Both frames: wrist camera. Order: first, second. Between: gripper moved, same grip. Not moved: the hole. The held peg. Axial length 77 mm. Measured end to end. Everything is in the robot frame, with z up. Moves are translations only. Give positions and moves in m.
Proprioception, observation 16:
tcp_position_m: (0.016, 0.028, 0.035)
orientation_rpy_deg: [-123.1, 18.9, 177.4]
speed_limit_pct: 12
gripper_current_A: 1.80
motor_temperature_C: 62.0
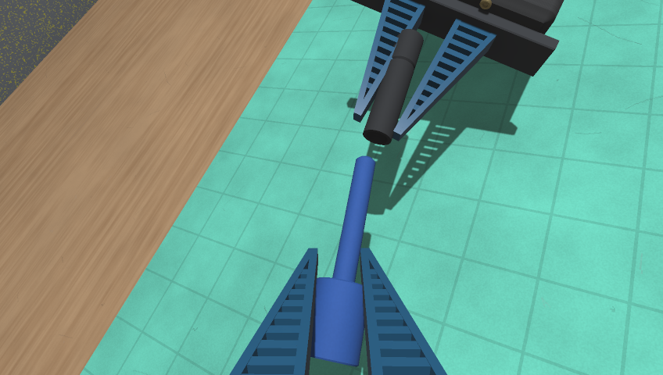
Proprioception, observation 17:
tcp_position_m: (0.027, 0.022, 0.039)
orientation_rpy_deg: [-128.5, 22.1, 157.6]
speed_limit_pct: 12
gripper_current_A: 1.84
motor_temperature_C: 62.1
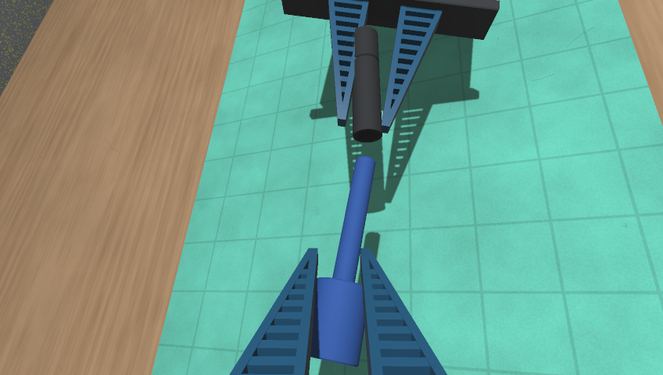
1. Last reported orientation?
[-128.5, 22.1, 157.6]

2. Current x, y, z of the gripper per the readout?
(0.027, 0.022, 0.039)

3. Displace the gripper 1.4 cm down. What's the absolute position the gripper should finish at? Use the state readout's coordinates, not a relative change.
(0.027, 0.022, 0.025)
